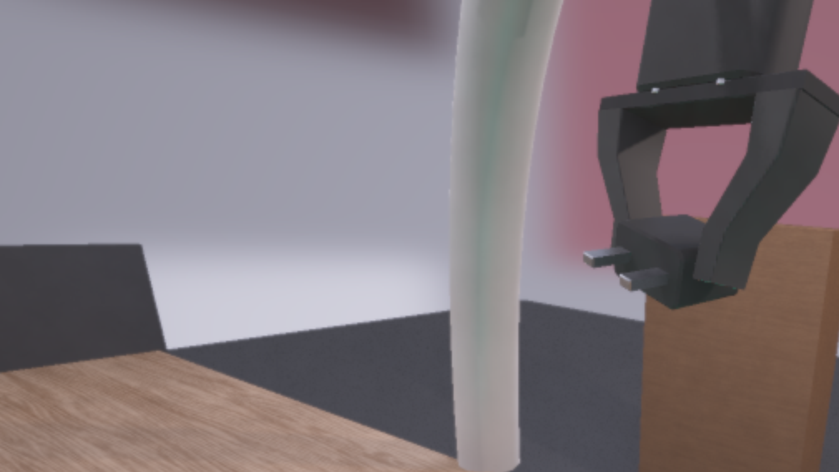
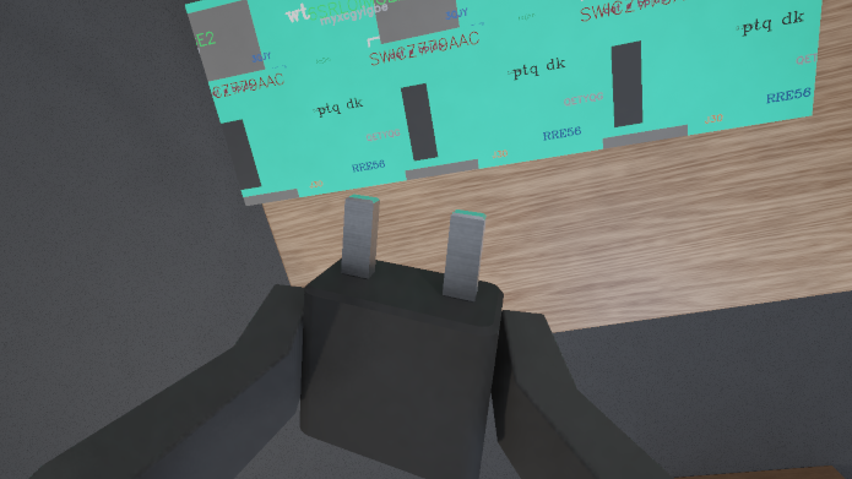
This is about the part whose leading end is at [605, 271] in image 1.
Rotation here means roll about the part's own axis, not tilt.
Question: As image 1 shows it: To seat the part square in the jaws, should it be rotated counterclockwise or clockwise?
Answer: Counterclockwise
